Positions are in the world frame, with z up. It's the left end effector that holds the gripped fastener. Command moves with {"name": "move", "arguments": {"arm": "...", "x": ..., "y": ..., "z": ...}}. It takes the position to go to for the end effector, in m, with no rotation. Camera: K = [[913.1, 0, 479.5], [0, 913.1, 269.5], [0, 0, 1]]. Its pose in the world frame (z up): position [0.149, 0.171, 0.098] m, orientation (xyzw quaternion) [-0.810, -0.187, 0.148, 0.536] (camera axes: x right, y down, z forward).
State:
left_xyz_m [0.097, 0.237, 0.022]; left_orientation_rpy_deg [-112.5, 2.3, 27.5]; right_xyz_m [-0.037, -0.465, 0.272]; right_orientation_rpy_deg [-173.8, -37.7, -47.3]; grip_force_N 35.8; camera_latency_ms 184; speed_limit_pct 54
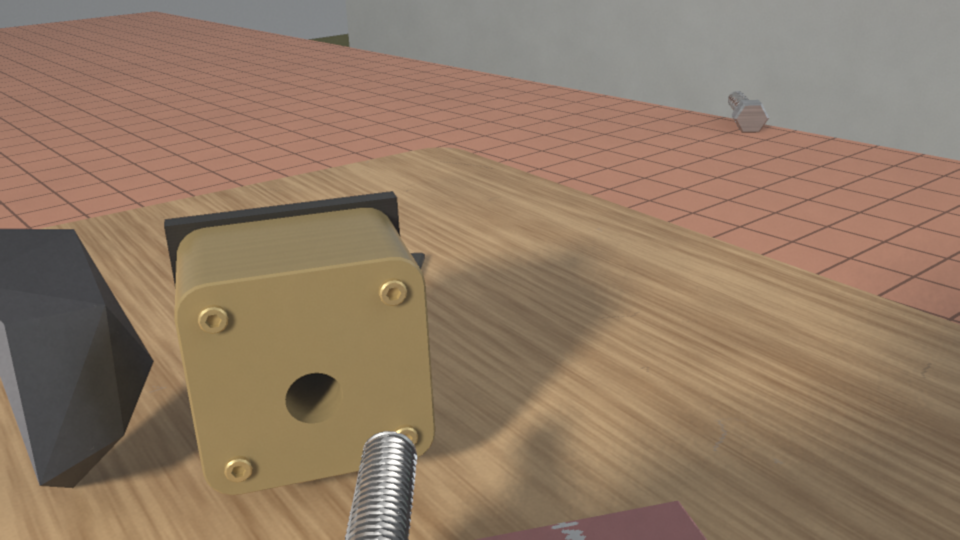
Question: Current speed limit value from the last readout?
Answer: 54%
